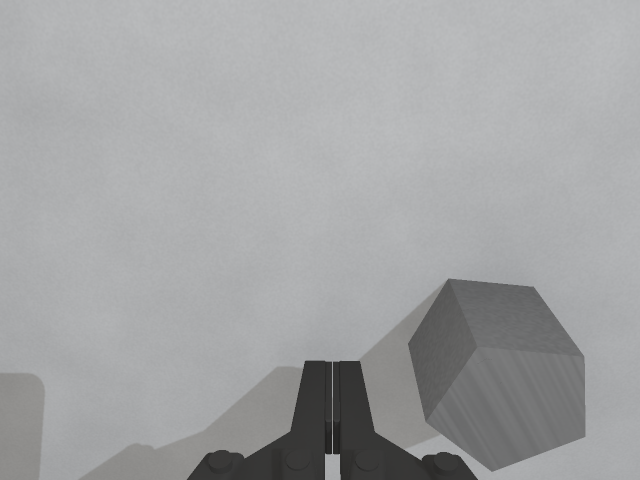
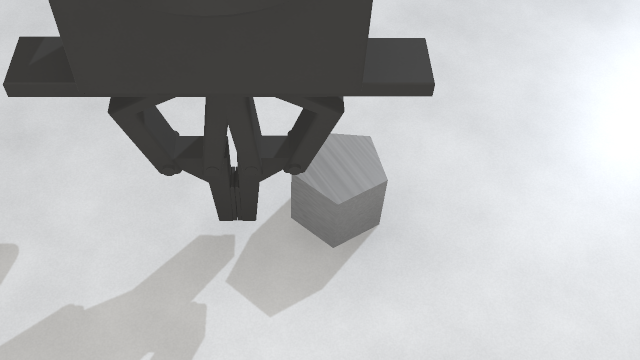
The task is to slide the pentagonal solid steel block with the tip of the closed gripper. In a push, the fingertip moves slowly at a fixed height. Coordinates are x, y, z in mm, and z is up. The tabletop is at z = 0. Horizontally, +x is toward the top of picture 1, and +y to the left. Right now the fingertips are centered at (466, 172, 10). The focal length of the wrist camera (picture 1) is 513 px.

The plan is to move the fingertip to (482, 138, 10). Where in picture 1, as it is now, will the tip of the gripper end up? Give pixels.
(471, 324)

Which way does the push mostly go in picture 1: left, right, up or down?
right

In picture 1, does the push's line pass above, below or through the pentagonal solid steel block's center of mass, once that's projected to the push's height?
Above it

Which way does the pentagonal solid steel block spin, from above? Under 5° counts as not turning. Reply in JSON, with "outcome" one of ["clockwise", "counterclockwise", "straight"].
{"outcome": "clockwise"}

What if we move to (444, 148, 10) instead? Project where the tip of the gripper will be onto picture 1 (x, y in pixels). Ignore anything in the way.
(421, 440)
